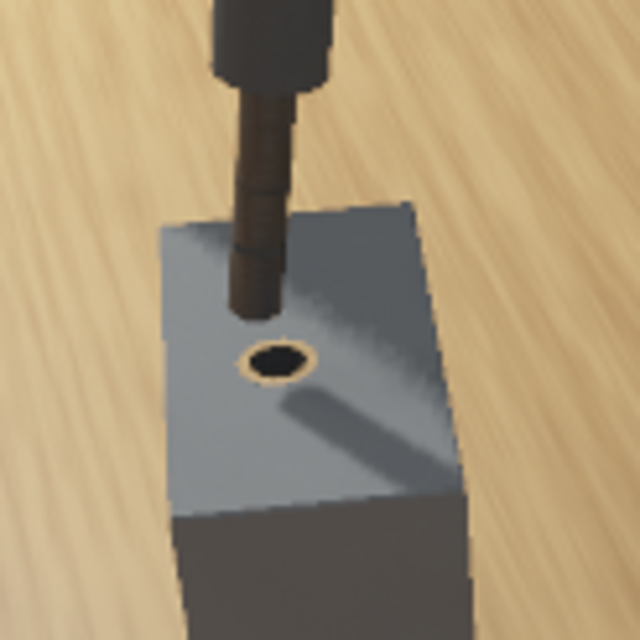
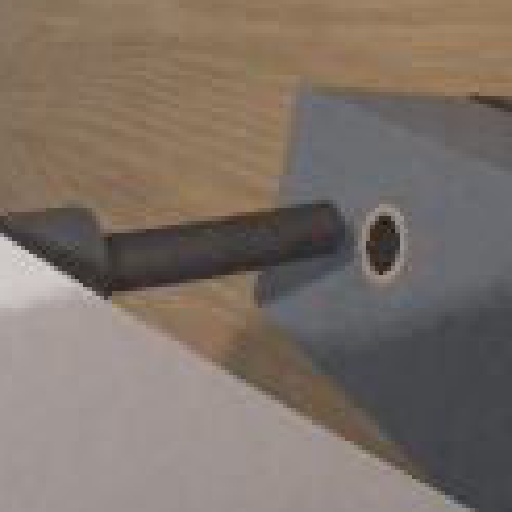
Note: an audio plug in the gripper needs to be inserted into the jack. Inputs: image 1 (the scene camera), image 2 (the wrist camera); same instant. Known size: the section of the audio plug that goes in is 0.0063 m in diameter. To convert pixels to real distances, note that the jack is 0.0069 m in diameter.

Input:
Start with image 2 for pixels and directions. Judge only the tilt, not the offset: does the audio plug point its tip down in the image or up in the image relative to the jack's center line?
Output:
Up
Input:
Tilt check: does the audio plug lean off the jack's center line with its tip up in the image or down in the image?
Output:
Up
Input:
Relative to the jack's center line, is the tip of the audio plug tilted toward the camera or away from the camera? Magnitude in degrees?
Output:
0°
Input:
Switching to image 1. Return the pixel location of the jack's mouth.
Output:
(277, 361)
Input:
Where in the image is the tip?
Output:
(254, 314)
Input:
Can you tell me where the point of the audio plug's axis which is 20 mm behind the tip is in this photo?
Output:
(264, 155)
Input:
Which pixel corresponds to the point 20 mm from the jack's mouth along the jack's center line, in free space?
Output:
(259, 214)
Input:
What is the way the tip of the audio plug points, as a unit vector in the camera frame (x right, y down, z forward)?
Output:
[-0.12, 0.78, 0.61]
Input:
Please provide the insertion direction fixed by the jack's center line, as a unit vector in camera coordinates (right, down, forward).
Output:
[0.04, 0.73, 0.68]
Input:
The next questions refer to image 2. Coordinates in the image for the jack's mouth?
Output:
(383, 244)
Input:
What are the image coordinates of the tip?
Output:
(334, 226)
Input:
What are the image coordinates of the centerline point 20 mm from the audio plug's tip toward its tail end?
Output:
(177, 254)
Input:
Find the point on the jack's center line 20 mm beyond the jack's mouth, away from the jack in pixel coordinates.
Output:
(234, 242)
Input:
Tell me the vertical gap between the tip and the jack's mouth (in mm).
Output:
7.2 mm
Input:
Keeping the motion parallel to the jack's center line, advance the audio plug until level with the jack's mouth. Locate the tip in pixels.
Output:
(384, 226)
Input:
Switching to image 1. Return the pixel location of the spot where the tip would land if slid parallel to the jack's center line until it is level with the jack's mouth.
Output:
(261, 365)
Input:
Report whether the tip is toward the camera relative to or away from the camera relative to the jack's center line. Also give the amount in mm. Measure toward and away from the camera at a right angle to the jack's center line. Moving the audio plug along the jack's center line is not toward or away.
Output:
Toward, 0.4 mm
